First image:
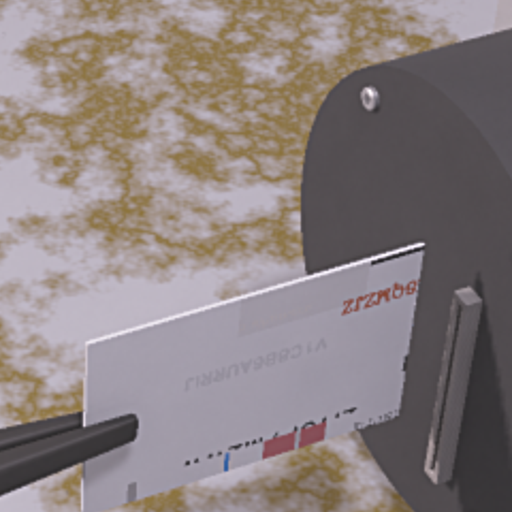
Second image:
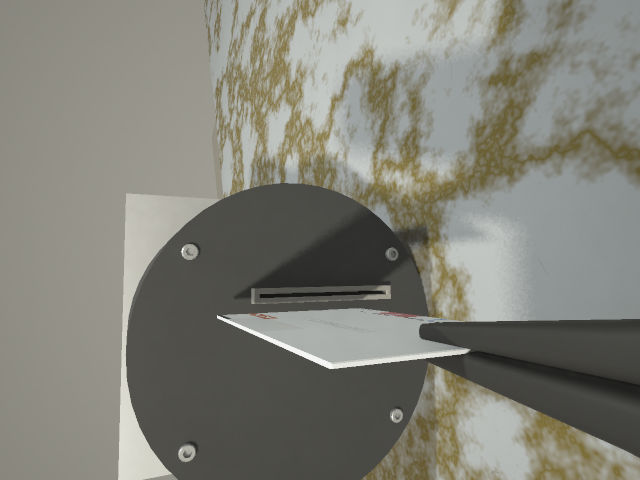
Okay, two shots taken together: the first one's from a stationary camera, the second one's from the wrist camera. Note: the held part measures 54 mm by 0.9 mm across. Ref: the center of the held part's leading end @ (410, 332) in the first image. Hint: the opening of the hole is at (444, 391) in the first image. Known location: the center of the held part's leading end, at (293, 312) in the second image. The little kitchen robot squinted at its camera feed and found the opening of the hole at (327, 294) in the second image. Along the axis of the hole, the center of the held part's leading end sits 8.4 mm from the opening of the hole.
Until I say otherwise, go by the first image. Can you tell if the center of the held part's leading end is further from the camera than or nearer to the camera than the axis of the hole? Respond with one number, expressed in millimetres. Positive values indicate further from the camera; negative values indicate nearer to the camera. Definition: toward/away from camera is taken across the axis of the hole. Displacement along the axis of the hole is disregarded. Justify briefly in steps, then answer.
The first image: tip at (410, 332), hole at (444, 391)
The second image: tip at (293, 312), hole at (327, 294)
Let g be the gap along the axis, d the offset away from the first image's camera, and s the offset downward in the first image
s ≈ -16.0 mm
In the first image it looks 3.3 mm out along the axis: 0.89 g + 0.46 d + 0.01 s = 3.3
In the second image it looks 7.5 mm across the axis (down is positive): 0.6 d - 0.8 s = 7.5
Solving: g = 8.5 mm, d = -8.8 mm
Final answer: -8.8
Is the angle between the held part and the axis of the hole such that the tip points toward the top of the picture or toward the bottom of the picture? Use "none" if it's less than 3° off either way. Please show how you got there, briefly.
Tip at (410, 332)
50 mm back along its center line: (224, 389)
If it were straight, that would be at (224, 389)
The difference has a component of 0.1 px toward the bottom of the picture
At about 4.33 px/mm, that's 0.1 / 4.33 = 0.0 mm
Its rear end leans asin(0.0 / 50) = 0° that way
Final answer: none
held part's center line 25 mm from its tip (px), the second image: (323, 318)
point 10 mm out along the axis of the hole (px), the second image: (339, 294)
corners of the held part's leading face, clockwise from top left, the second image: (221, 315), (356, 308), (357, 310), (221, 317)
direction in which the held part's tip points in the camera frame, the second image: [-0.41, 0.08, 0.91]
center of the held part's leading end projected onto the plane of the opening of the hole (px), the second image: (285, 311)
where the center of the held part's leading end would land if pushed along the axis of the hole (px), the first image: (441, 322)
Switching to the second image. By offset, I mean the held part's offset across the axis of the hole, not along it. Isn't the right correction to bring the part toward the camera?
No
